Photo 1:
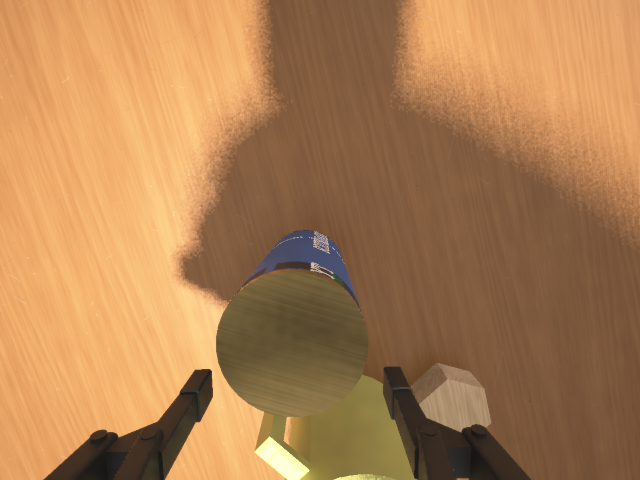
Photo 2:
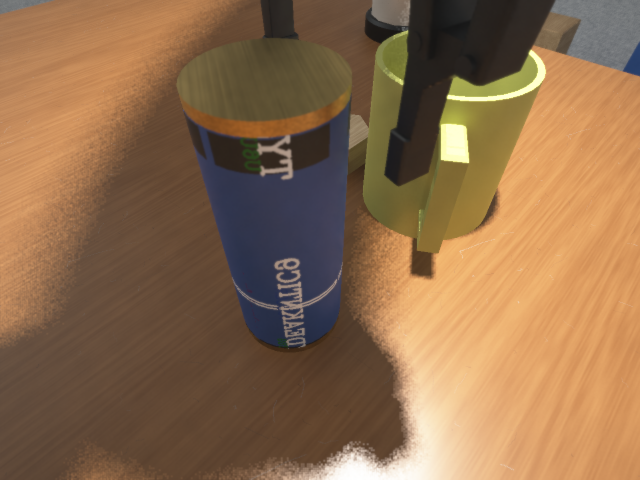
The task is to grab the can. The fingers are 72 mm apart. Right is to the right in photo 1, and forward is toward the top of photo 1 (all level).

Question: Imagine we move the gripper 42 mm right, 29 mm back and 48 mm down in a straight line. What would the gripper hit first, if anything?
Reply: Nothing
